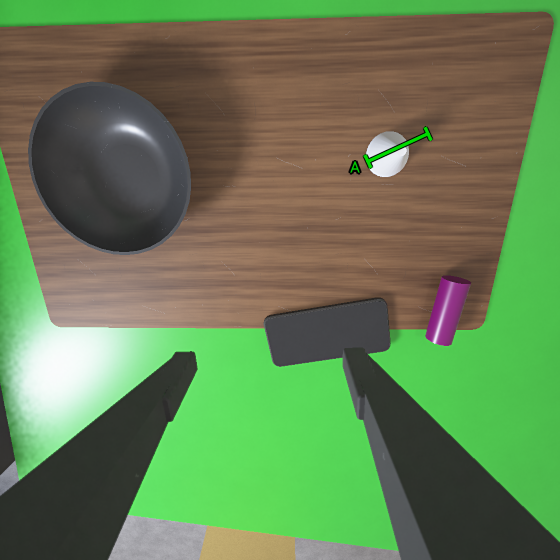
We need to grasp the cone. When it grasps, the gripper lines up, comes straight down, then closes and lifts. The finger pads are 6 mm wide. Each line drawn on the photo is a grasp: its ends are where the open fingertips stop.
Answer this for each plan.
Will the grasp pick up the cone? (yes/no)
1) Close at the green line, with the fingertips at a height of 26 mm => yes
